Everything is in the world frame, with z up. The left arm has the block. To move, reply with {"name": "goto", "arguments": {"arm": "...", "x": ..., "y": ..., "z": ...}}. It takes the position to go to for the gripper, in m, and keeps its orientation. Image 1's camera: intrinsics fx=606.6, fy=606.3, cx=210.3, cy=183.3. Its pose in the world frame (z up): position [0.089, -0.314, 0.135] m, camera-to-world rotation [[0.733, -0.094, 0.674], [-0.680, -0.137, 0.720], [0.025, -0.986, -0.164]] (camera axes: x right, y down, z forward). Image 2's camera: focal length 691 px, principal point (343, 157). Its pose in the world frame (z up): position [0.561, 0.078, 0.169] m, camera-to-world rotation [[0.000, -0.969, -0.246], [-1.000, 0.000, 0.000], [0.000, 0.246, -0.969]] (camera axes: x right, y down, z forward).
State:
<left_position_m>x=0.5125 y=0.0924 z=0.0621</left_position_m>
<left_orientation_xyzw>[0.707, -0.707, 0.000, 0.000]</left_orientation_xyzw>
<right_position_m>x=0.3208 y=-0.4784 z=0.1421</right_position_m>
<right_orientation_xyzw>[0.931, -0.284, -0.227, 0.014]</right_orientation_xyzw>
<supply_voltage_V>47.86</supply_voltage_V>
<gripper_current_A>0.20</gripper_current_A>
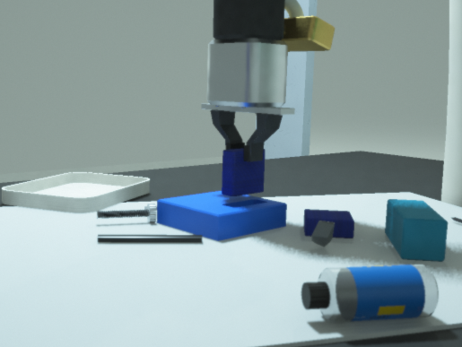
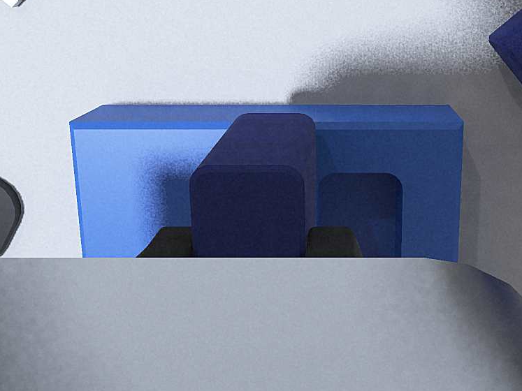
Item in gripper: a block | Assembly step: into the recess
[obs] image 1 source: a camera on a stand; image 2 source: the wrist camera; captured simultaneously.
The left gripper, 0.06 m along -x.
{"name": "goto", "arguments": {"arm": "left", "x": 0.4525, "y": 0.0924, "z": 0.0621}}
